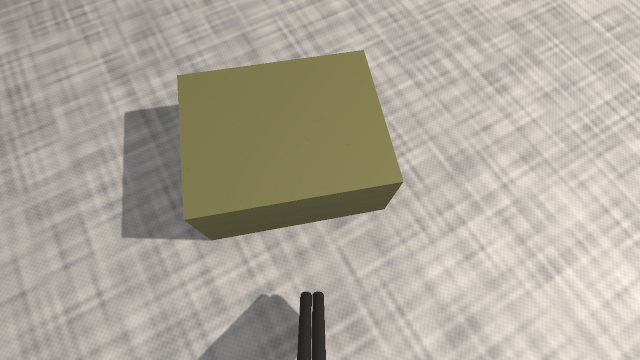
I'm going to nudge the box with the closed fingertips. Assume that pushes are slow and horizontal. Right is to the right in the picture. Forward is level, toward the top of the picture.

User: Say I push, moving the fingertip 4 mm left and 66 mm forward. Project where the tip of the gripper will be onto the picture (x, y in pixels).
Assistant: (303, 153)

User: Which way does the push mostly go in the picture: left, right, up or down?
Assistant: up

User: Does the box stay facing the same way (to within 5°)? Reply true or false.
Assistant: false
